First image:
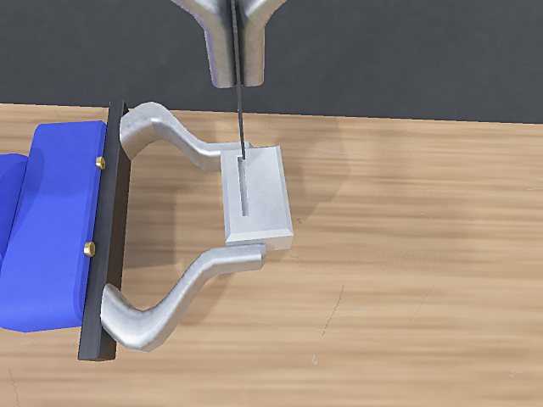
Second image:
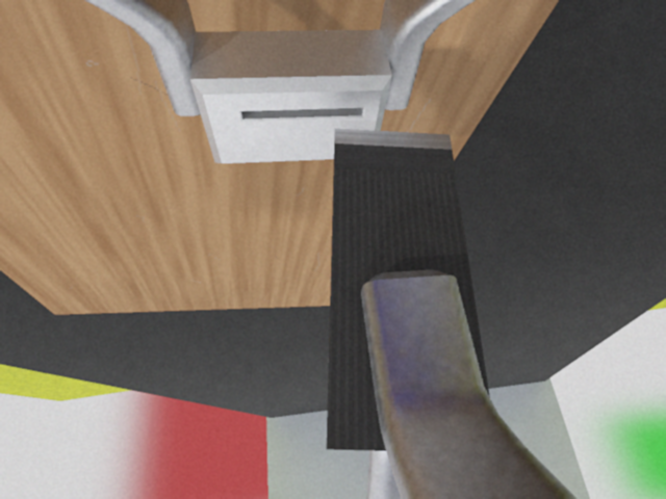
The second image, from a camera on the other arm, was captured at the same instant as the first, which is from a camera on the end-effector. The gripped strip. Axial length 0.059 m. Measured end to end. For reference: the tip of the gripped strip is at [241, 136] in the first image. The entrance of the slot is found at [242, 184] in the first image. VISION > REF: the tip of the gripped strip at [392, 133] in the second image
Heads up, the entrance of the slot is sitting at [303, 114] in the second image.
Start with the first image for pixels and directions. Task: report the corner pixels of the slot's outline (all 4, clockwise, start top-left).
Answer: [237, 156], [242, 155], [248, 214], [242, 215]

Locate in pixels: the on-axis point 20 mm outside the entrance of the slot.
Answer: [240, 152]

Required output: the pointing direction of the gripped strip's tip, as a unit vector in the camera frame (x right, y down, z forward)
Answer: [-0.05, 0.34, 0.94]

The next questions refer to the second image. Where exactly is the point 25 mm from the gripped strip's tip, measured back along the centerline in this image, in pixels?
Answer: [398, 238]

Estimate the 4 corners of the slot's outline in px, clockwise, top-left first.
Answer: [240, 112], [363, 108], [362, 116], [242, 120]

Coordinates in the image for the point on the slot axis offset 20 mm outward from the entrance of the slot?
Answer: [310, 194]

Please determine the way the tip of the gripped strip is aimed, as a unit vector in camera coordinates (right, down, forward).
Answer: [0.02, -0.88, 0.48]

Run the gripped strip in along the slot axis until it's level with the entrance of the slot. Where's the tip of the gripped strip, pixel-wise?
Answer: [388, 116]

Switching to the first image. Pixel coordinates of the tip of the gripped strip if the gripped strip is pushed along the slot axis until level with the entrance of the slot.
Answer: [242, 144]

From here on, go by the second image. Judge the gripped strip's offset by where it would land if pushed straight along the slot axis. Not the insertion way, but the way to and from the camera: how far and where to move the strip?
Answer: 4.7 mm closer to the camera

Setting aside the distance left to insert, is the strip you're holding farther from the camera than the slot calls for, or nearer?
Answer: Farther
